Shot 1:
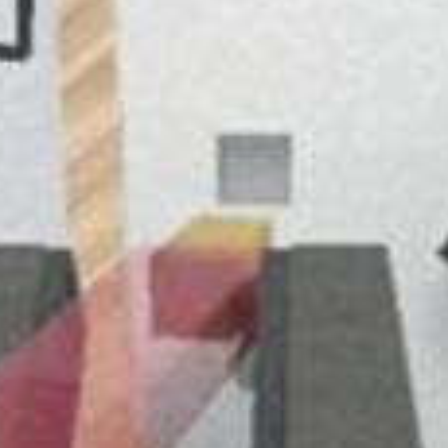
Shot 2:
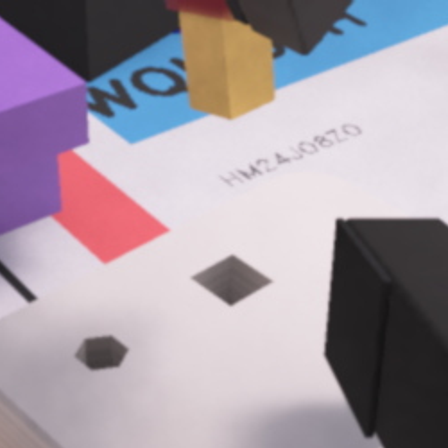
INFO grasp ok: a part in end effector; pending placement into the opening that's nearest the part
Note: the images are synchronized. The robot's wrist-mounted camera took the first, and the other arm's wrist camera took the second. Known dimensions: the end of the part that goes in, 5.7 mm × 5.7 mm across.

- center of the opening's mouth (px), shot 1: [254, 170]
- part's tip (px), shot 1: [236, 252]
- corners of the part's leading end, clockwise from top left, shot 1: [198, 213], [273, 217], [273, 290], [200, 285]
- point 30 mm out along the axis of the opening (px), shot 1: [232, 273]
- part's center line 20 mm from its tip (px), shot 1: [153, 338]
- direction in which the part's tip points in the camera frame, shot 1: [0.25, -0.33, 0.91]
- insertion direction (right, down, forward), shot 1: [0.05, -0.34, 0.94]
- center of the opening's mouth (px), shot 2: [231, 279]
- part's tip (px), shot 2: [232, 105]
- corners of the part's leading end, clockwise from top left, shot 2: [189, 109], [233, 89], [275, 100], [231, 121]
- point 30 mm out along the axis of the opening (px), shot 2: [249, 8]
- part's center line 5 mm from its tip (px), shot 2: [227, 51]
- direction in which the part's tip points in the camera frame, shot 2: [0.13, 0.80, 0.59]
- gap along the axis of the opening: 21.0 mm
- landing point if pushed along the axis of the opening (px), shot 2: [222, 282]
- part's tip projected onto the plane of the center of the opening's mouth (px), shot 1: [250, 183]
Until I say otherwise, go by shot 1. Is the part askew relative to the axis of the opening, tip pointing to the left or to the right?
right
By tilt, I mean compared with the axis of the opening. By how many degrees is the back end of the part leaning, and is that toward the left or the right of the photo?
12°, toward the left.
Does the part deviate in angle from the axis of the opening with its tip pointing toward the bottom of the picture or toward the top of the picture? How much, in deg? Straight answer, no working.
0°
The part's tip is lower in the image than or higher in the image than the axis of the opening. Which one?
lower
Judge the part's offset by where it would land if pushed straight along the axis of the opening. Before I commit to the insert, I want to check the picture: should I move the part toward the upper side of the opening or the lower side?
Move it toward the upper side in the picture.
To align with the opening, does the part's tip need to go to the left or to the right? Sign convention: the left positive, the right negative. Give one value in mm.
-0.3
